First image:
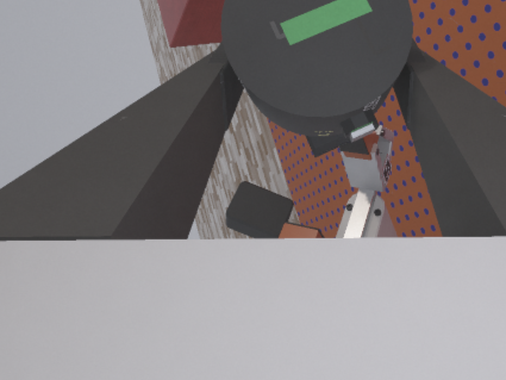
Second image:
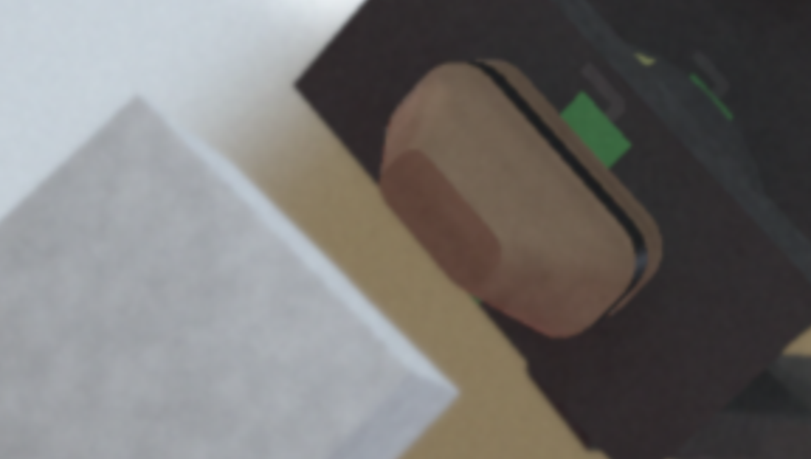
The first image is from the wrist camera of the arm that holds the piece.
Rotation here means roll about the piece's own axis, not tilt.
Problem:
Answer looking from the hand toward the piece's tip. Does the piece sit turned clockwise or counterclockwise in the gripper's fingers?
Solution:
Counterclockwise
